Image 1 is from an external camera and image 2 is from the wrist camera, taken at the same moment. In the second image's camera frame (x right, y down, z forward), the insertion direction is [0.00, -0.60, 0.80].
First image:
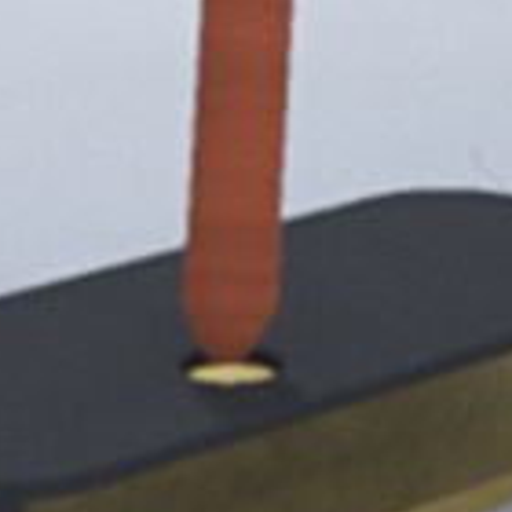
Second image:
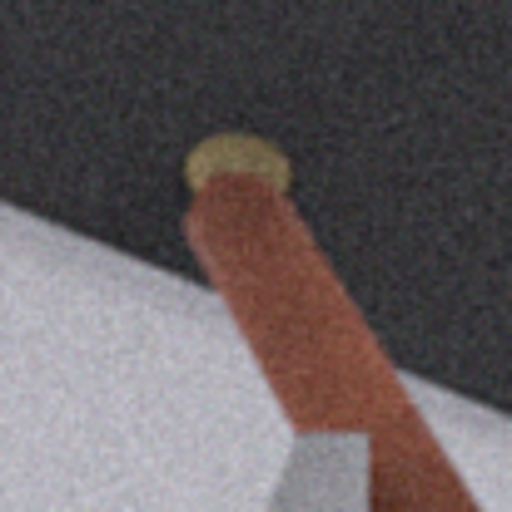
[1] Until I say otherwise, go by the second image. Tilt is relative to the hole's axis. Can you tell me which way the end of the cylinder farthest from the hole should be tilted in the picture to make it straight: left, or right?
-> Left
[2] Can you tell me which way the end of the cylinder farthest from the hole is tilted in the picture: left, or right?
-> Right
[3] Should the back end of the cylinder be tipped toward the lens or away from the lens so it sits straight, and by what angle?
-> Away from the lens, 6°
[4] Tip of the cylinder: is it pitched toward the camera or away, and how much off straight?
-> Away, 6°
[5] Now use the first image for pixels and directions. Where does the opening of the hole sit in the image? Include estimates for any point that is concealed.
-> (231, 363)
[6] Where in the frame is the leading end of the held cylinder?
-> (225, 362)
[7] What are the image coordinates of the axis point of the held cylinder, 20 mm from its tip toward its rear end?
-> (236, 182)
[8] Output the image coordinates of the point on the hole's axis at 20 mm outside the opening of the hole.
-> (228, 190)
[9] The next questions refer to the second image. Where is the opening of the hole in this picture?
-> (237, 181)
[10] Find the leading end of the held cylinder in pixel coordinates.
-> (218, 185)
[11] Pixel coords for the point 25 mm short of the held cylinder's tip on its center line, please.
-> (298, 322)
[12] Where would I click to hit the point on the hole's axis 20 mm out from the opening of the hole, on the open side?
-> (223, 304)
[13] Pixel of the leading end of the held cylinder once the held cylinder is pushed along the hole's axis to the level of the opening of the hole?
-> (219, 181)
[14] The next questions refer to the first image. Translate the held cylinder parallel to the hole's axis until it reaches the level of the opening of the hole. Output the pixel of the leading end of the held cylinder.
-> (225, 368)
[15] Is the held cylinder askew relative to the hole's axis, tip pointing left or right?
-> Left
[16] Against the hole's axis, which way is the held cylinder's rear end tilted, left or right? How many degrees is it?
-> 4 deg right
